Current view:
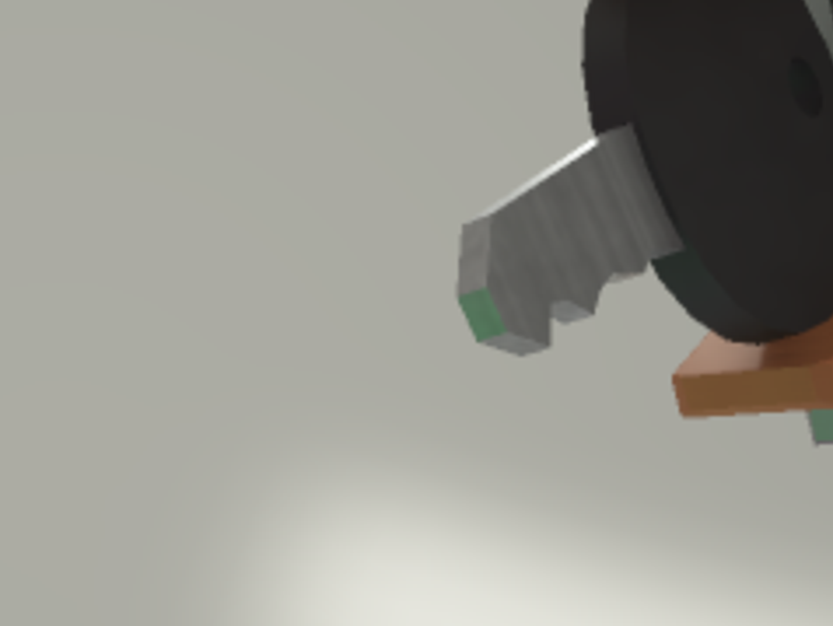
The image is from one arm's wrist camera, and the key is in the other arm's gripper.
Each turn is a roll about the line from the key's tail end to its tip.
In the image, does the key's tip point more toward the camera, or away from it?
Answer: toward

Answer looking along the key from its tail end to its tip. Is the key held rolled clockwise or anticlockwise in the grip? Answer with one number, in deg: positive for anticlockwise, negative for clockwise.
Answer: -10

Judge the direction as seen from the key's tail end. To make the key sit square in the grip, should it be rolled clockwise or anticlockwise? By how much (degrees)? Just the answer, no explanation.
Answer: anticlockwise, 10°
